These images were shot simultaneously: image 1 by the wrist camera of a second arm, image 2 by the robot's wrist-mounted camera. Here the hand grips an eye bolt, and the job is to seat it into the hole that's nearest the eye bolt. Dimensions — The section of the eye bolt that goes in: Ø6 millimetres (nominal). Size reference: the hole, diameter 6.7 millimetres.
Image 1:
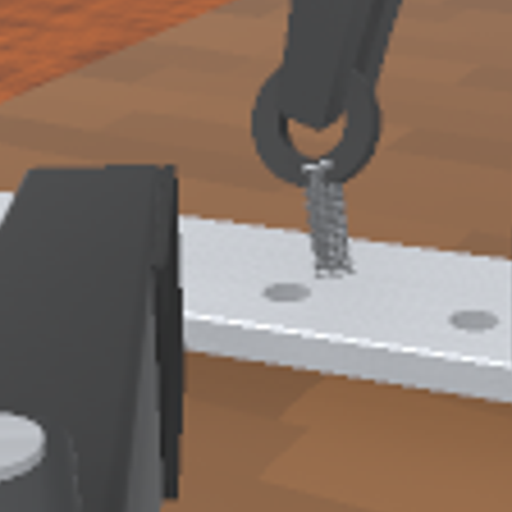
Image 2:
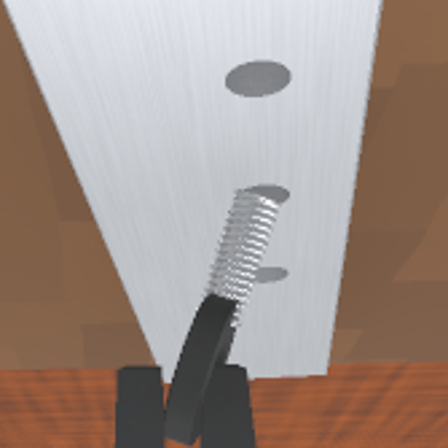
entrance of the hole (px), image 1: [286, 292]
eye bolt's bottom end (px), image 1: [334, 275]
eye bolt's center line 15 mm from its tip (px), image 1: [321, 168]
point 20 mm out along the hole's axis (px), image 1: [283, 157]
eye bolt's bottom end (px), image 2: [258, 197]
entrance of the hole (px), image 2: [263, 196]
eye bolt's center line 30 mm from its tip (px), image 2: [179, 436]
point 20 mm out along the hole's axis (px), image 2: [271, 348]
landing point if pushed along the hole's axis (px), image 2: [256, 171]
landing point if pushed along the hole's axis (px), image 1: [334, 297]
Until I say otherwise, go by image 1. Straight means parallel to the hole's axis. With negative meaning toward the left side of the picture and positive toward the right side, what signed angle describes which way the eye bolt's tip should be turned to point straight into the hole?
-6°
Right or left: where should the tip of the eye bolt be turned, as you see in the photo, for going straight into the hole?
left
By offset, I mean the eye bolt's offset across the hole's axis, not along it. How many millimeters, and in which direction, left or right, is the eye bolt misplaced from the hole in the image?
6.7 mm, right
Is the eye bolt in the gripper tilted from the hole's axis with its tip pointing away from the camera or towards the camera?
towards
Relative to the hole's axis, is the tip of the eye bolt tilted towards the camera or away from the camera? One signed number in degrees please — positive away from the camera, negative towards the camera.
-26
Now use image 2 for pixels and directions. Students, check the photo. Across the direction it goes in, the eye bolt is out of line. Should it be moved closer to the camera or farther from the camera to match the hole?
Farther
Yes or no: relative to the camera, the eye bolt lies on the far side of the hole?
No
